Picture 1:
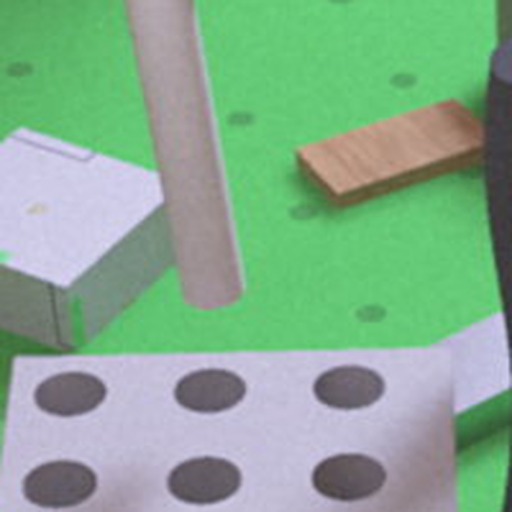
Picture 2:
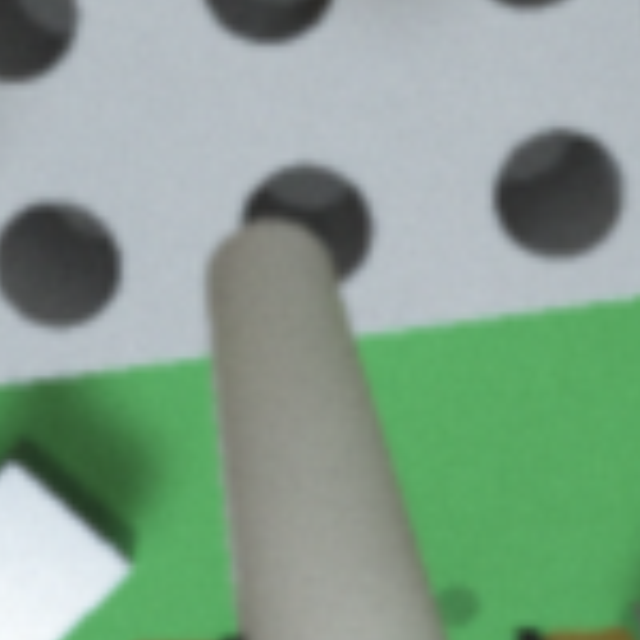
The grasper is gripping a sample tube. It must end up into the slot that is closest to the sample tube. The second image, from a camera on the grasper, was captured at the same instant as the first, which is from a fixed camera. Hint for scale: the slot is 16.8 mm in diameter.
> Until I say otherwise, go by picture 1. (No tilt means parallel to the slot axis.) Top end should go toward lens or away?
toward

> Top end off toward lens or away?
away

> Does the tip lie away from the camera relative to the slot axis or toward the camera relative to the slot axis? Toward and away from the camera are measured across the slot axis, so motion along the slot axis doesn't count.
Toward

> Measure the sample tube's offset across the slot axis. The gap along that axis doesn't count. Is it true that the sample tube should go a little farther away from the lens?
Yes

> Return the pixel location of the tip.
(214, 294)

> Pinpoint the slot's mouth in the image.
(210, 390)

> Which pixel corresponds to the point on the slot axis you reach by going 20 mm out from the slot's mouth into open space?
(202, 320)

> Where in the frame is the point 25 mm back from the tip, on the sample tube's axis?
(195, 193)

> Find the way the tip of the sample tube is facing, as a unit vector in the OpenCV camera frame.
[0.08, 0.77, 0.64]

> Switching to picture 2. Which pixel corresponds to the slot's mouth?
(306, 230)

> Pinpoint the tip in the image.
(268, 279)

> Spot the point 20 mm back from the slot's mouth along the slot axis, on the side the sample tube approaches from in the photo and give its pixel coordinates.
(304, 273)

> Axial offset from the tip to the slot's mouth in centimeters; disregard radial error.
2.85 cm

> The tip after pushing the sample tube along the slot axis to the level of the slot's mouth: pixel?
(276, 217)

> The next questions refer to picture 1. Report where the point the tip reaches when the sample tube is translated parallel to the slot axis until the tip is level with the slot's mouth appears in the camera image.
(224, 396)

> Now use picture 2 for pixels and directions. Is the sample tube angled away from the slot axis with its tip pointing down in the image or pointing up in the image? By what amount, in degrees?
5 degrees up

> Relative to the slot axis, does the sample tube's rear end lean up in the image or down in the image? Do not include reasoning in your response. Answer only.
Down
